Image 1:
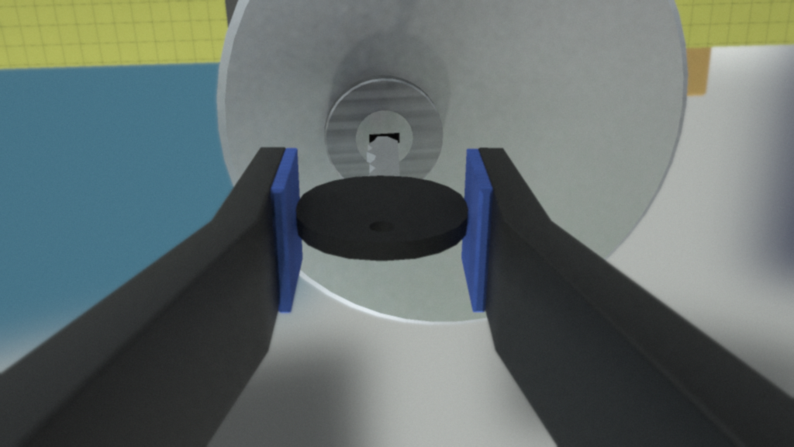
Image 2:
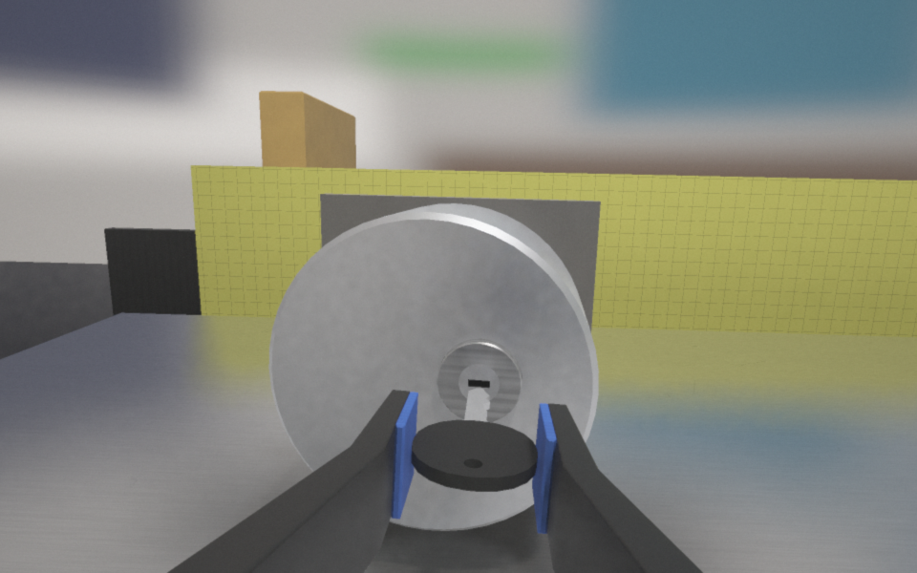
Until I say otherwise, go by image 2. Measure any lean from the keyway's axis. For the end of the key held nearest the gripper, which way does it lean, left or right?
right
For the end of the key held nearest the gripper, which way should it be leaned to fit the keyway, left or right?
left
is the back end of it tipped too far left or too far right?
right
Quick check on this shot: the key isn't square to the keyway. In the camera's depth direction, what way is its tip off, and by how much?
Away from the camera, 3.2°
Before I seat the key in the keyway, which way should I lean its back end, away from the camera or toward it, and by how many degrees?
Away from the camera, by 3.2 degrees.
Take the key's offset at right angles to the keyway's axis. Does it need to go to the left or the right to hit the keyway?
left
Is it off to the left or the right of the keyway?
right
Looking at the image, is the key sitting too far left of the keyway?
No
